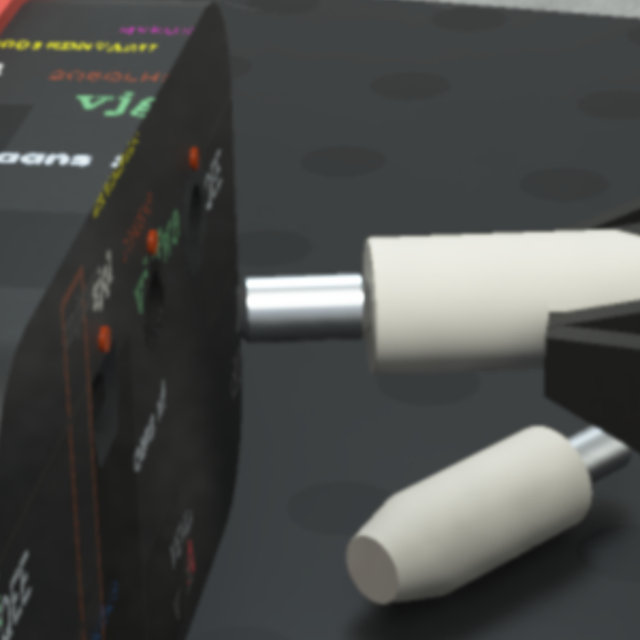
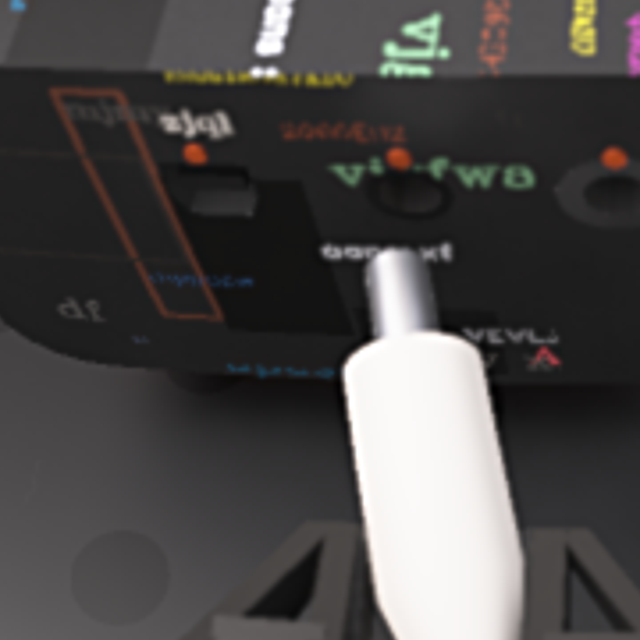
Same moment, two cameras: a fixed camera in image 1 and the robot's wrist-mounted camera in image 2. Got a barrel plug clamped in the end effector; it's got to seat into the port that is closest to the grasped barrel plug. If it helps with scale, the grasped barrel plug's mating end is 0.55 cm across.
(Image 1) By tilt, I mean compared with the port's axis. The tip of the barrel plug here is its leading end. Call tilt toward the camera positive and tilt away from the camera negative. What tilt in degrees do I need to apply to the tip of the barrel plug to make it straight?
-12.2°

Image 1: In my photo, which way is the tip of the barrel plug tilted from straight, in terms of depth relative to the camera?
Toward the camera

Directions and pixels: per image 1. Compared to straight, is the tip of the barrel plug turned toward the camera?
Yes

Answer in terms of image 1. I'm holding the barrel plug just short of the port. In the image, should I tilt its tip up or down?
Up
